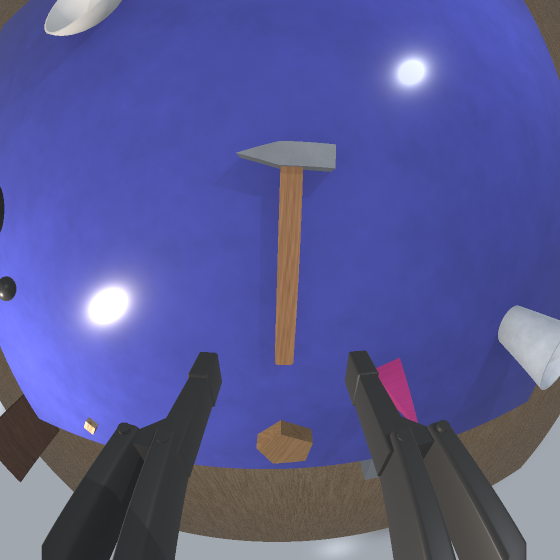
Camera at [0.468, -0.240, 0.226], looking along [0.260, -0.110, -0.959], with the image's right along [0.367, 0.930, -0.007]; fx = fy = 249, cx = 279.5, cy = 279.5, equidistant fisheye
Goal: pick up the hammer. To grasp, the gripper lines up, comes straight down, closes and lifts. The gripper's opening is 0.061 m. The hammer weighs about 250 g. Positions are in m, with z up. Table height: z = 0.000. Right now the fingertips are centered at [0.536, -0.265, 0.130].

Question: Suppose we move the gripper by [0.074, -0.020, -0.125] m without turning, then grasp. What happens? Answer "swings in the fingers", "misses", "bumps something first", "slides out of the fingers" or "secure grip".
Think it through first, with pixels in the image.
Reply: Open fingertips: [261, 356] and [318, 355]
Their height above the table: 0.005 m
Way in: clear.
The fingers overlap it by 0.011 m from their tips.
Width at the pads: 0.018 m
Once gripped, the pads press on it head-on.
Weight: about 250 g
Center of mass: [294, 171], 0.181 m horizontally from the middle of where it's gripped
That's more twist than the pads can resist.
Answer: swings in the fingers

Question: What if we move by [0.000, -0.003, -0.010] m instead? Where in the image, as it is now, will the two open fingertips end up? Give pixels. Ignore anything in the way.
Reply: [219, 358] and [337, 358]

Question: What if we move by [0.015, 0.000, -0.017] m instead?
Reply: [238, 370] and [346, 369]

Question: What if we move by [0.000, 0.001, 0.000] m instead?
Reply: [221, 368] and [347, 366]

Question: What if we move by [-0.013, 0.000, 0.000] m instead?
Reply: [207, 346] and [339, 346]

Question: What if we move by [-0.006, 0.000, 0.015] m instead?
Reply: [206, 378] and [350, 378]

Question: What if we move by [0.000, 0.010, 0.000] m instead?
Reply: [239, 363] and [366, 359]

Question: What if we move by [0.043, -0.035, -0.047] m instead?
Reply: [219, 385] and [300, 386]

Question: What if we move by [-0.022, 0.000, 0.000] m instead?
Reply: [198, 330] and [334, 331]
